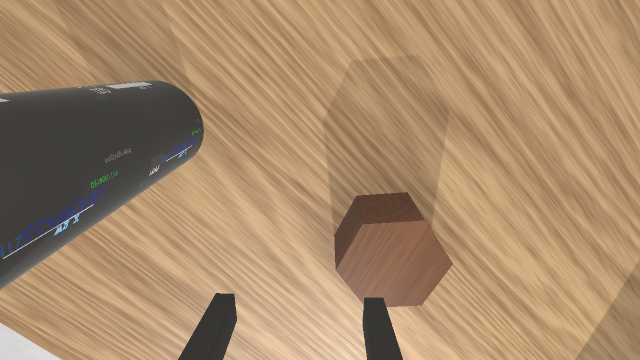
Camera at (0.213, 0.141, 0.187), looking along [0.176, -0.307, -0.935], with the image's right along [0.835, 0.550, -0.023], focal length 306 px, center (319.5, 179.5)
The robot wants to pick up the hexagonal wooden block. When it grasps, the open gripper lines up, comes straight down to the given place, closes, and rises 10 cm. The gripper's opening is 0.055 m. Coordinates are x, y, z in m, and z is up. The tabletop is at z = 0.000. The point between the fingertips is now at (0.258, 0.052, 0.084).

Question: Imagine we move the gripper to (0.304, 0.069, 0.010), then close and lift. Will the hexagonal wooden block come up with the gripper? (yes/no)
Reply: no
